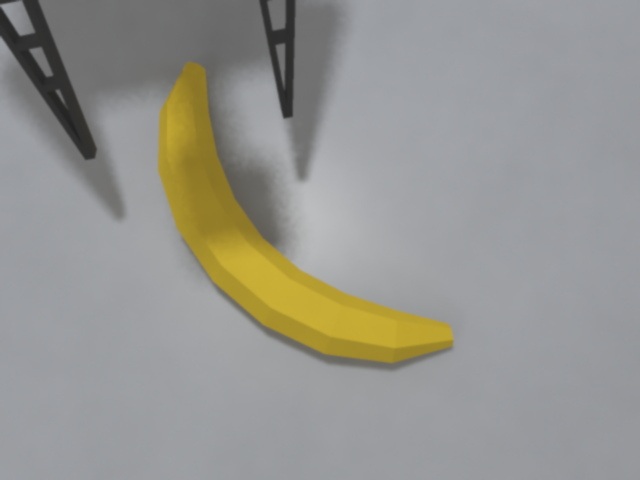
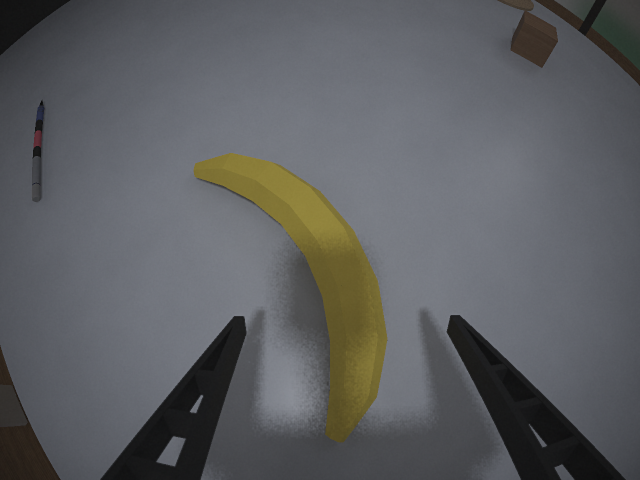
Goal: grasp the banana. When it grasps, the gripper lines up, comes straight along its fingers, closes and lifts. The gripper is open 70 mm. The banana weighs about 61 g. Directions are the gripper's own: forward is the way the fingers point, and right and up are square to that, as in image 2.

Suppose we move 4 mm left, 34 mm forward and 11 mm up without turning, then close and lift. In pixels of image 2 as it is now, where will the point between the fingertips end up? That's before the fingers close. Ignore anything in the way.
(335, 257)

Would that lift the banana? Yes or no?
No
